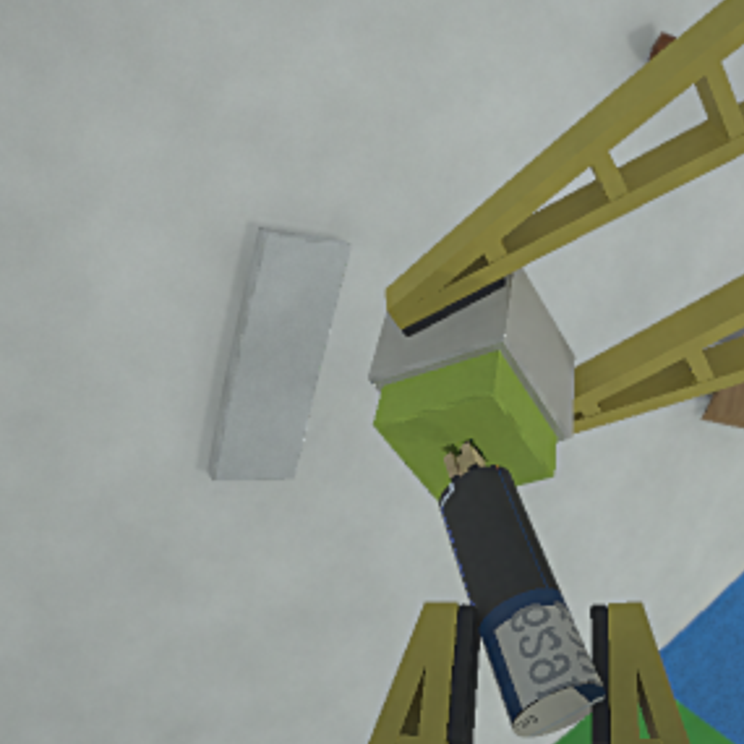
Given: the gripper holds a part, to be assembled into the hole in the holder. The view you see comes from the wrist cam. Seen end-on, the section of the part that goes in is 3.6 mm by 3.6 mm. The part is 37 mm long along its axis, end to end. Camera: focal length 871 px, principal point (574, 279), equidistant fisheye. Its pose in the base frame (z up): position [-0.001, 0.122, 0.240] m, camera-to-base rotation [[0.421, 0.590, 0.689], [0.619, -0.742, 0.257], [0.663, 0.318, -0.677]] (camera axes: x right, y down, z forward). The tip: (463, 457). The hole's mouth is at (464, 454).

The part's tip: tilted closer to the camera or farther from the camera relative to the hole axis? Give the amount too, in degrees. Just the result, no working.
Farther, 12°
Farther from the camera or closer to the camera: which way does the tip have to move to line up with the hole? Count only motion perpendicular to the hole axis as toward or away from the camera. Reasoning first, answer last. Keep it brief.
Tip at (463, 457), hole at (464, 454)
Gap along the axis ≈ 1.8 mm
Pushed straight in, it lands at (464, 446)
Its miss has a component of 8.0 px closer to the camera
Scale that way ≈ 5.33 px/mm
Offset = 8.0 / 5.33 = 1.5 mm
Answer: Farther
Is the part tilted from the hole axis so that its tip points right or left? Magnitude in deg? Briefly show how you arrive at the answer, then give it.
Tip at (463, 457)
30 mm back along its center line: (535, 652)
If it were straight, that would be at (431, 685)
The difference has a component of 96.9 px right
At about 10.46 px/mm, that's 96.9 / 10.46 = 9.3 mm
Its back end leans asin(9.3 / 30) = 18° that way, so its tip points left
Answer: Left, 18°
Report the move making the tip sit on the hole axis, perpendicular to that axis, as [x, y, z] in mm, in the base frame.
[1.3, -0.7, -0.4]
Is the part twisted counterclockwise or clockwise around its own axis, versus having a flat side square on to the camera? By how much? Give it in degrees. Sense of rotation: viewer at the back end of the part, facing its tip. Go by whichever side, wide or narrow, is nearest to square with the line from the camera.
Hard to tell from this view: probably between 0° and 33° counterclockwise. A closer look or another angle would help.
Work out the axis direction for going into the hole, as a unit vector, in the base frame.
[0.20, 0.67, -0.72]
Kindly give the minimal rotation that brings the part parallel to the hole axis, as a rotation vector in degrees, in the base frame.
[21, -4, 2]
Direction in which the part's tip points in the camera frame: [-0.32, -0.46, 0.83]
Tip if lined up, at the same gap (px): (462, 465)
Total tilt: 22°
